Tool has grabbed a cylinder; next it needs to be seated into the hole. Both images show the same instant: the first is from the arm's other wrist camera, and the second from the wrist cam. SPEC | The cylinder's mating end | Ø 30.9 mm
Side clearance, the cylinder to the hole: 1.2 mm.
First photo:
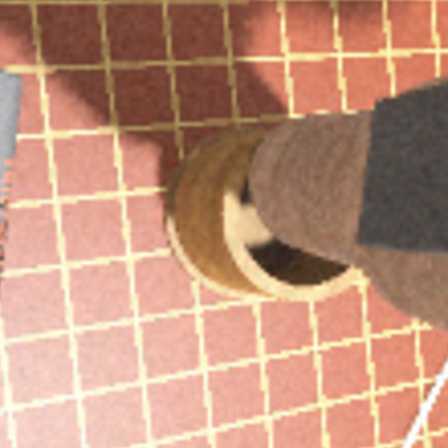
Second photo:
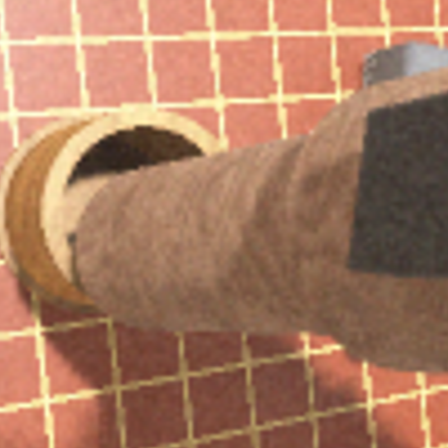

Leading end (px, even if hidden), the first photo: (313, 182)
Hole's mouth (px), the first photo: (307, 214)
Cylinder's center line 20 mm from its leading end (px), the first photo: (341, 185)
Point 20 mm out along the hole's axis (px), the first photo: (345, 215)
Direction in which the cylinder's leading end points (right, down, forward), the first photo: [-0.40, -0.06, 0.91]
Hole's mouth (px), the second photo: (148, 211)
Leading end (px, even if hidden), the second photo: (148, 249)
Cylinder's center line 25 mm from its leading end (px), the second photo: (210, 243)
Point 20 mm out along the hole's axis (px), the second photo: (182, 210)
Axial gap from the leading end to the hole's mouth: 2 mm
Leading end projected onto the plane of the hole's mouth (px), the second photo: (145, 249)
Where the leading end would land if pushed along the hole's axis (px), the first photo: (310, 182)
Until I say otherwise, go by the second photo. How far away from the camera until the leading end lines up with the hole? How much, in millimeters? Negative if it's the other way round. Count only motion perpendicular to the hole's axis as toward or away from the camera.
1
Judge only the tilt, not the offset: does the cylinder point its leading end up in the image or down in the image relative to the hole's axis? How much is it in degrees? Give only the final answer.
3.2° down
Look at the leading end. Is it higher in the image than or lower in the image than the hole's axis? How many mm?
7 mm lower
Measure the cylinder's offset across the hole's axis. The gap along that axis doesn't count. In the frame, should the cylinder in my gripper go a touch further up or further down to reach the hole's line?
up
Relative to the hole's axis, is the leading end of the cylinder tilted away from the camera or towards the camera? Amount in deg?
7.8° towards
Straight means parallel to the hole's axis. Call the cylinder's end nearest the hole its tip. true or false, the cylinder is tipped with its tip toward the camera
true
